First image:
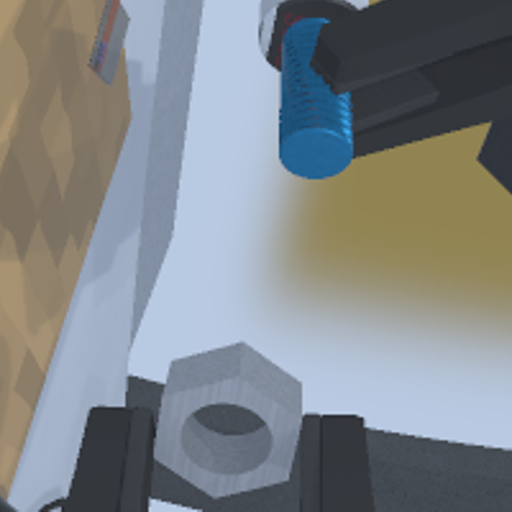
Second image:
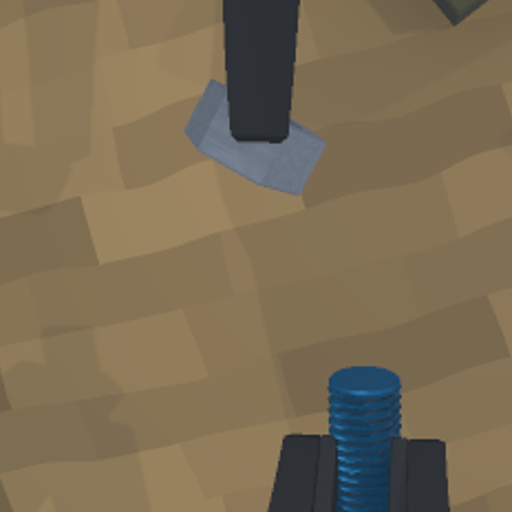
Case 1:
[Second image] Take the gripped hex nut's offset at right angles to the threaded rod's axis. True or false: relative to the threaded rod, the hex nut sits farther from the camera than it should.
True

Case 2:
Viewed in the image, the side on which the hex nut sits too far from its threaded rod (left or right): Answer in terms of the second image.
Left

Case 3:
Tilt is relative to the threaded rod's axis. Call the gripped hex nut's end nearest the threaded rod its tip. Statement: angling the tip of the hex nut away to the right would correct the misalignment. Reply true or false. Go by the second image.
true

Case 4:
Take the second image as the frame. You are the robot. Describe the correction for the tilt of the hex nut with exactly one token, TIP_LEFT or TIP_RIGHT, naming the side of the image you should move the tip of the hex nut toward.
TIP_RIGHT
